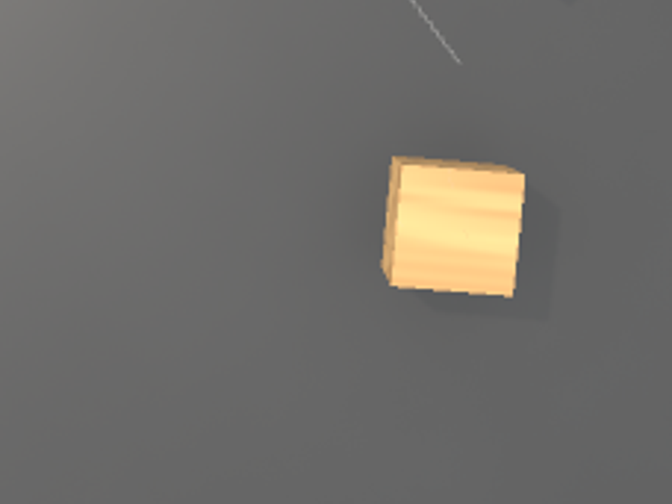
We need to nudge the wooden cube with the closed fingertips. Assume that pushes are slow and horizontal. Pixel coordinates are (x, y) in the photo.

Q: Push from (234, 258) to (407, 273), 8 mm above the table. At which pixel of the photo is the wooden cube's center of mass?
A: (449, 223)

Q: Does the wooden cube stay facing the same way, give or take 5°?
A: No.
